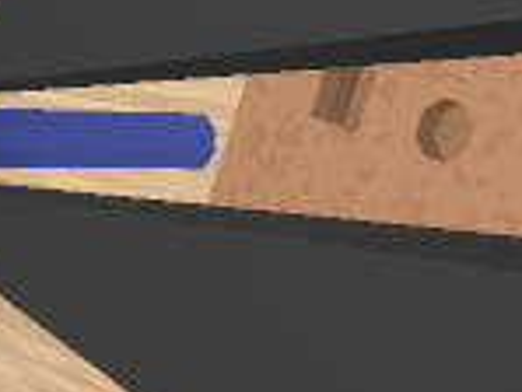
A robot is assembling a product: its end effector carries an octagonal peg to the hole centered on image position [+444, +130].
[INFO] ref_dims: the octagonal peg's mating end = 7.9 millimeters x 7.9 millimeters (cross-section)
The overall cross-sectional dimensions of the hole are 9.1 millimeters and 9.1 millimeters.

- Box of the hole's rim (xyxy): [416, 98, 473, 162]
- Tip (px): (199, 141)

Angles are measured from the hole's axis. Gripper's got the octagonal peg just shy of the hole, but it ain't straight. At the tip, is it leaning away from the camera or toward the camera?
Toward

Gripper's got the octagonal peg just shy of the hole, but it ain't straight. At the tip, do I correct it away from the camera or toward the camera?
Away
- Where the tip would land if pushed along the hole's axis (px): (374, 170)
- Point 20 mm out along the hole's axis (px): (343, 110)
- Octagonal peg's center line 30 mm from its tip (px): (12, 138)
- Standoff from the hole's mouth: 35 mm
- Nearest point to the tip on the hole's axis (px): (262, 94)

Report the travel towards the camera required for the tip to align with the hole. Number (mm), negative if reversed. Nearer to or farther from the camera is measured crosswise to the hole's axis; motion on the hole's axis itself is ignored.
11

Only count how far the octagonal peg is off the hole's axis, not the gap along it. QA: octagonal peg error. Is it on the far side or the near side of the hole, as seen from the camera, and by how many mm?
Far side, 11 mm
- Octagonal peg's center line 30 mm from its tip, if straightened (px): (19, 110)

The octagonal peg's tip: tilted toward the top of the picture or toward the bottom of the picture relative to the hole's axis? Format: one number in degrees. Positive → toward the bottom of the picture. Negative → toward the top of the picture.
-7

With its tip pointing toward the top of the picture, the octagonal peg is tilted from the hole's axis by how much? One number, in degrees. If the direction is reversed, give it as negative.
7
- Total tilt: 8 degrees
